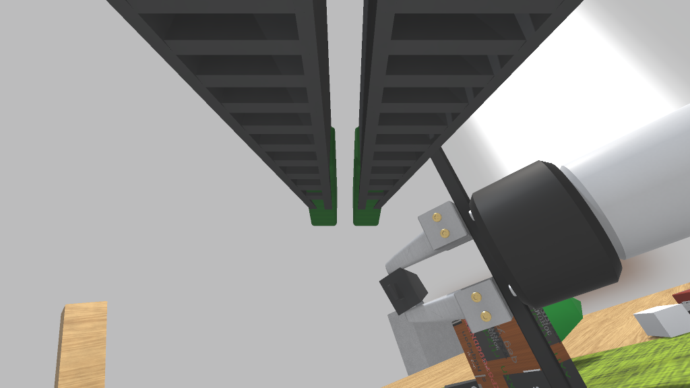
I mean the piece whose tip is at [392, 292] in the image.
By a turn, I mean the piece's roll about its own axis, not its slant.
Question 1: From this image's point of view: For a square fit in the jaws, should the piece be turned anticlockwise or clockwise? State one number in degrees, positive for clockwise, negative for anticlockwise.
+9
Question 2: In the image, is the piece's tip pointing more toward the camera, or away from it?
toward
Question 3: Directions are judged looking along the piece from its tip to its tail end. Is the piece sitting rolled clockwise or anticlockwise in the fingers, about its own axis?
anticlockwise
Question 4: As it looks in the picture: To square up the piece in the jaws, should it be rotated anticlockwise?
no
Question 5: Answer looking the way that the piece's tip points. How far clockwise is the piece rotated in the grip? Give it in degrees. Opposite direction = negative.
+9
